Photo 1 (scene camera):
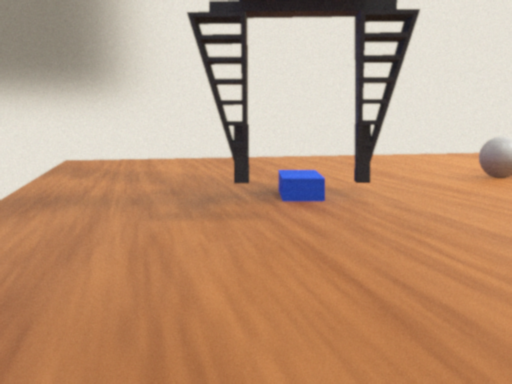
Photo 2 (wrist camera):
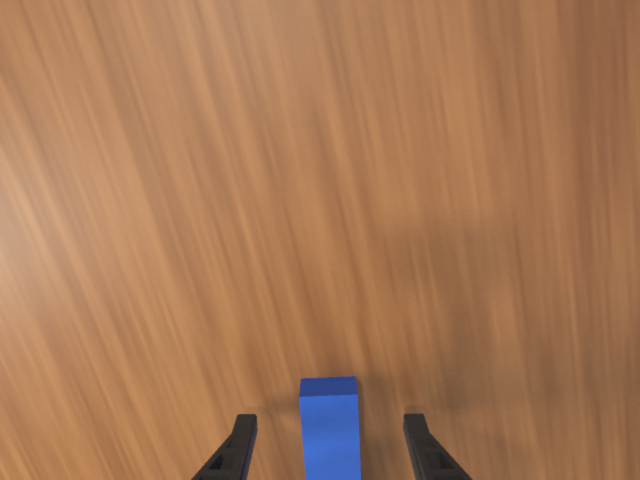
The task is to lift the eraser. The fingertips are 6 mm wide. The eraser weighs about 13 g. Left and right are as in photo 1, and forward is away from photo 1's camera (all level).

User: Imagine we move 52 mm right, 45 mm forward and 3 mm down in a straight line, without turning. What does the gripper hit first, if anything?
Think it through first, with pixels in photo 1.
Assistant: Path of the gripper's tip: (301, 182) to (380, 179)
Height above the table: 9 mm to 5 mm
After 24 mm, a finger hits the eraser at (279, 173).
Answer: The eraser
